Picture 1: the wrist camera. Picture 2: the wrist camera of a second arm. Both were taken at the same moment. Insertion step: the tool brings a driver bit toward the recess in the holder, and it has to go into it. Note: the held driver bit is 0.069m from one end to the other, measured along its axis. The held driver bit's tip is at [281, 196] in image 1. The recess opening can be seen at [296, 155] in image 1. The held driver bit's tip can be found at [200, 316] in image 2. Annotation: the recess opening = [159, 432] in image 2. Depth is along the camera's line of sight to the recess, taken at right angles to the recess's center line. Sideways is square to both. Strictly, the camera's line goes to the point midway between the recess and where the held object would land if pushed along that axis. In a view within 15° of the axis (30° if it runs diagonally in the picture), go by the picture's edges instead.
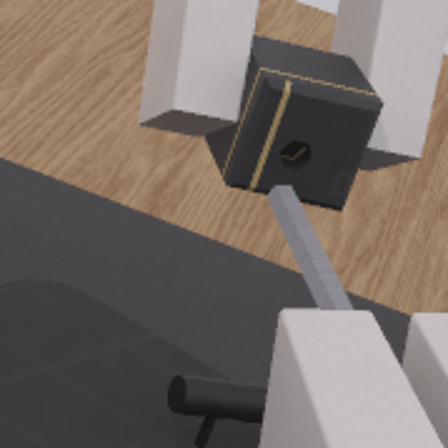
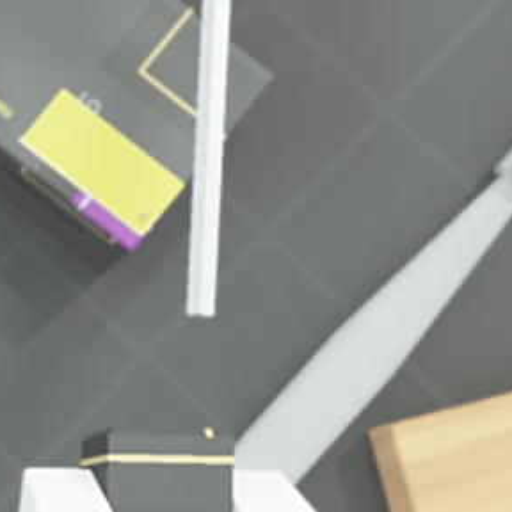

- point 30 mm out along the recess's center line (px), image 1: [360, 272]
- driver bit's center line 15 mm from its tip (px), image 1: [309, 254]
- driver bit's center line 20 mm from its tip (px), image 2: [209, 141]
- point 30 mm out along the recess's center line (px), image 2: [164, 170]
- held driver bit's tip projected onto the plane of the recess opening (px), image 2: [197, 433]
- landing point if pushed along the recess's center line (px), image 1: [256, 148]

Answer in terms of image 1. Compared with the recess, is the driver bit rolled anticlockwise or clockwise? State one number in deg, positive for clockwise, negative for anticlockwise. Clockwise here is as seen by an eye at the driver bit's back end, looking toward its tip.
-12

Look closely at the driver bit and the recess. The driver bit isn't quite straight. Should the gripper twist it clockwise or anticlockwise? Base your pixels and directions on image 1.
clockwise

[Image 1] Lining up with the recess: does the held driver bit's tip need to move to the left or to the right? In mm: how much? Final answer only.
3 mm right

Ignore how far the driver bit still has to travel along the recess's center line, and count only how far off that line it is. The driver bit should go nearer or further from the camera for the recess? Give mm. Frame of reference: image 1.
Further, 3 mm.

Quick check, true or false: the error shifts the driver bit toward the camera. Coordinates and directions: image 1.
True

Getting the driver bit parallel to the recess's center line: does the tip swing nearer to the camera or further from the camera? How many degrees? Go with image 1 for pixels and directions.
2° nearer
